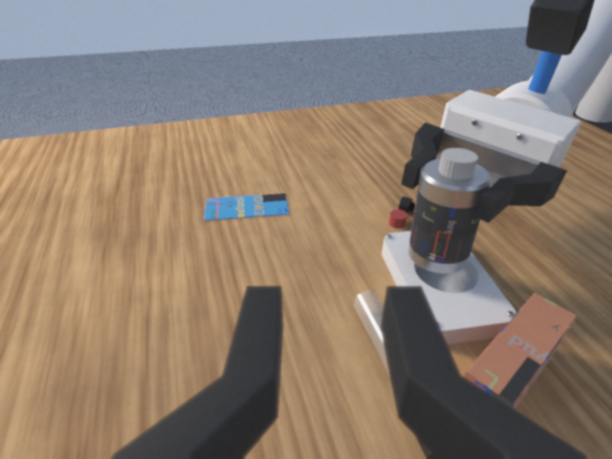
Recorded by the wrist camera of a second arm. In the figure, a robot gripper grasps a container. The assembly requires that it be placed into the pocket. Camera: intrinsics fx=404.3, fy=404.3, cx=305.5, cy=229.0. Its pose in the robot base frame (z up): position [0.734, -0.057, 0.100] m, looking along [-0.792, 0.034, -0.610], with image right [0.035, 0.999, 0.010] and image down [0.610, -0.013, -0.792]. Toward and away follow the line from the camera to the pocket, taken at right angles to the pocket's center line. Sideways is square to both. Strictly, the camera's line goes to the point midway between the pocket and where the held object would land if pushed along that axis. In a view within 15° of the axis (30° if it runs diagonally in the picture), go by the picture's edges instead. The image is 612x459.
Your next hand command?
Tilt the container's tail end 2° to the right, pivoting on its lower end. Shift the container 8.9 mm to the right and 3.6 mm toward the viewer. Then guide it straight in.
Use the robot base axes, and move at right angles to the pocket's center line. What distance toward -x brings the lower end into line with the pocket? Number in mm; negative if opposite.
-7.2
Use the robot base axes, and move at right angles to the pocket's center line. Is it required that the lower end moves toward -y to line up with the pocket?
No
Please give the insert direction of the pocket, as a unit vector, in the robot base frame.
[0.00, 0.00, -1.00]
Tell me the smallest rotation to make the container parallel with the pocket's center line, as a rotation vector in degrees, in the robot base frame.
[-1, 2, 0]
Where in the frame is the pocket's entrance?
(445, 270)
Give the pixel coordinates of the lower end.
(437, 255)
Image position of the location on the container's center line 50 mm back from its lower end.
(449, 200)
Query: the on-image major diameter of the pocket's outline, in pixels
66 px
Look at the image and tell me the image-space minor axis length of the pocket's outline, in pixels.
40 px
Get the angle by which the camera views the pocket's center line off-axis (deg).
50°
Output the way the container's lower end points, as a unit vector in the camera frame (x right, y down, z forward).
[0.02, 0.81, 0.58]
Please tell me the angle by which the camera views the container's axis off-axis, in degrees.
53°
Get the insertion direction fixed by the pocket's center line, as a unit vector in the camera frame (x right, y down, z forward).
[-0.01, 0.79, 0.61]
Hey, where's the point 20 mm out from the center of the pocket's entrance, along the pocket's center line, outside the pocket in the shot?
(451, 250)
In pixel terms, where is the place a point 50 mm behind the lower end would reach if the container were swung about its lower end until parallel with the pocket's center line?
(452, 202)
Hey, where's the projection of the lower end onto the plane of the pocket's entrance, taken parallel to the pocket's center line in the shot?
(435, 264)
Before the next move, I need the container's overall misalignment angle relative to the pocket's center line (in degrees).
3°
